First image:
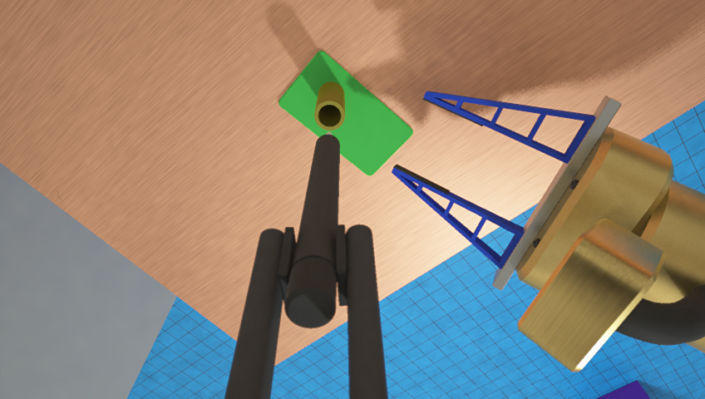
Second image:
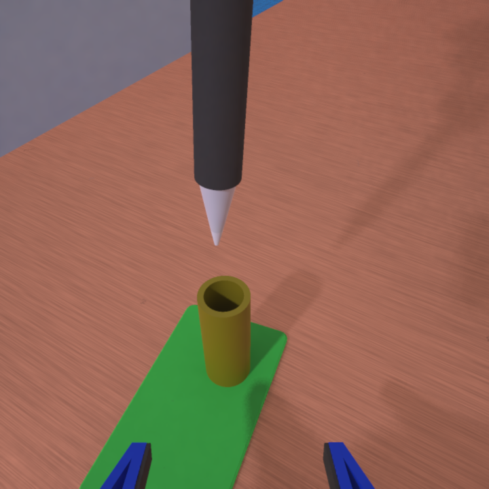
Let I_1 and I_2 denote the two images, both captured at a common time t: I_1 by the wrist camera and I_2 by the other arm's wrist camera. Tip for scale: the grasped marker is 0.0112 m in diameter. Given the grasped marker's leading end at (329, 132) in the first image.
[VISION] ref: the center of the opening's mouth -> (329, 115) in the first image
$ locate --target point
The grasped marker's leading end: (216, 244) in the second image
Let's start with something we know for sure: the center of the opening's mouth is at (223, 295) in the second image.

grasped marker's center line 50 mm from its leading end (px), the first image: (325, 168)
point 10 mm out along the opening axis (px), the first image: (329, 121)
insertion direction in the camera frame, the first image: [-0.02, -0.48, 0.88]
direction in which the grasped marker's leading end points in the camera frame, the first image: [-0.02, -0.42, 0.91]
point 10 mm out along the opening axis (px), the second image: (222, 273)
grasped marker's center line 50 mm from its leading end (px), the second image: (220, 52)
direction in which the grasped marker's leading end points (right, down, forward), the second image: [-0.05, 0.73, 0.68]
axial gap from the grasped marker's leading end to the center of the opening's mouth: 22.7 mm
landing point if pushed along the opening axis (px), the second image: (220, 297)
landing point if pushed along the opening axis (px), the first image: (330, 118)
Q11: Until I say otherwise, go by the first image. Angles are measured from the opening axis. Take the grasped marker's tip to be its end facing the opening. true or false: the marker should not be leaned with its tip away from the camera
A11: true
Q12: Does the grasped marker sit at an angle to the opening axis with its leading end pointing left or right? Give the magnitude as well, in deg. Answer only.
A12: 0 deg
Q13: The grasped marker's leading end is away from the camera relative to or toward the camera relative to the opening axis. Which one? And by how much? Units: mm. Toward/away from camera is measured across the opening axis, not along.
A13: away, 1.2 mm
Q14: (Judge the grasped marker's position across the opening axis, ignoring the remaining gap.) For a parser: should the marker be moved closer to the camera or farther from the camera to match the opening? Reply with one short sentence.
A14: It should be moved closer to the camera.
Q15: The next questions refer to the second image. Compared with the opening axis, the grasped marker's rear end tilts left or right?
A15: right
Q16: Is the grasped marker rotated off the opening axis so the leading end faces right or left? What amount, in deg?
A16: left, 4 deg
